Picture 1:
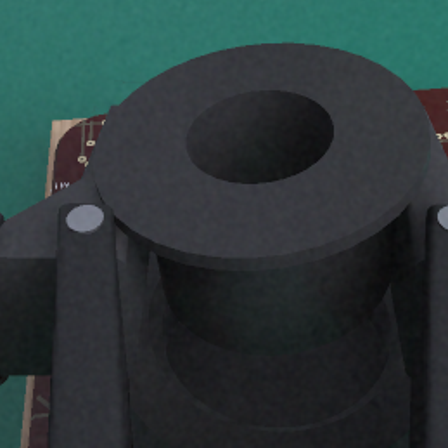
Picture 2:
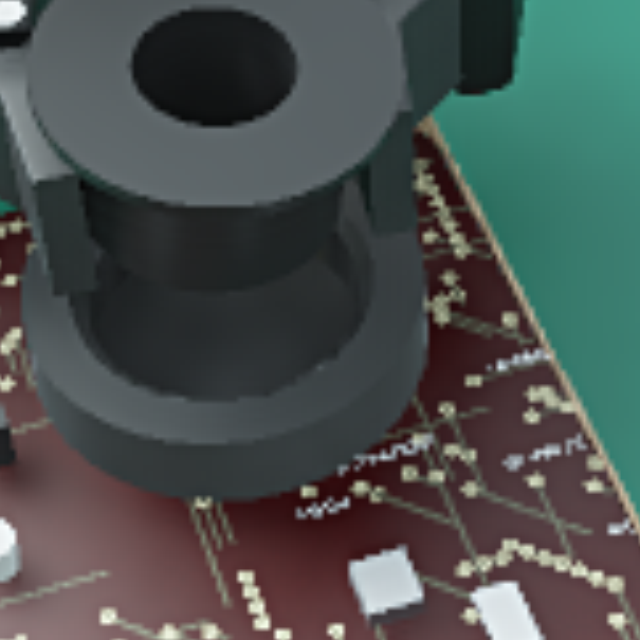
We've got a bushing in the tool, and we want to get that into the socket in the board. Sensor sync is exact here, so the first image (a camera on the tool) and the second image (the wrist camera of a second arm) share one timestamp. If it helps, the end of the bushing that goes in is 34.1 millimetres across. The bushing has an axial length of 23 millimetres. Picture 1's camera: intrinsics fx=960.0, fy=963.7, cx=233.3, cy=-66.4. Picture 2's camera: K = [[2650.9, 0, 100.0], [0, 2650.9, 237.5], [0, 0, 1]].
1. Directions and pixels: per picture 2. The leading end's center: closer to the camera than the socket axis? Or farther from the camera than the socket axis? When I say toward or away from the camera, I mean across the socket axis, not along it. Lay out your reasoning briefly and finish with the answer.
Picture 2: leading end at (208, 190), socket at (220, 282)
Picture 1: leading end at (276, 259), socket at (276, 313)
Let g be the gap along the axis, d the offset away from picture 2's camera, and s the offset to the right in picture 2
s ≈ -0.1 mm
In picture 2 it looks 11.9 mm out along the axis: 0.66 g + 0.75 d = 11.9
In picture 1 it looks 7.3 mm out along the axis: 0.65 g - 0.76 d + 0.04 s = 7.3
Solving: g = 14.7 mm, d = 2.9 mm
So: farther
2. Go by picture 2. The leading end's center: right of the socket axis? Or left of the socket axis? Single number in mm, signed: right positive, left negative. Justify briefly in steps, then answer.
Leading end at (208, 190), socket at (220, 282)
Gap along the axis ≈ 14.7 mm
Pushed straight in, it lands at (218, 265)
Its miss has a component of 0.4 px left
Scale that way ≈ 7.57 px/mm
Offset = 0.4 / 7.57 = 0.1 mm
So: -0.1
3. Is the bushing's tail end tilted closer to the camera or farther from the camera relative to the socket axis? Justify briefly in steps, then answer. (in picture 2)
If it were straight, the bushing would be seen about 43° from end-on
It's seen about 42° from end-on
Its tail end leans 43 - 42 = 1° closer to the camera, so its leading end points farther from the camera
So: closer
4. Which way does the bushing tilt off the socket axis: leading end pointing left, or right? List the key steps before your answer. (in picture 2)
Leading end at (208, 190)
20 mm back along its center line: (213, 81)
If it were straight, that would be at (195, 79)
The difference has a component of 18.2 px right
At about 8.15 px/mm, that's 18.2 / 8.15 = 2.2 mm
Its tail end leans asin(2.2 / 20) = 6° that way, so its leading end points left
So: left
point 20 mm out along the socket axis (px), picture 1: (277, 217)
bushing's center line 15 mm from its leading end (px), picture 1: (265, 178)
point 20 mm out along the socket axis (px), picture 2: (207, 178)
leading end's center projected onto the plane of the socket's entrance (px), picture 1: (275, 328)
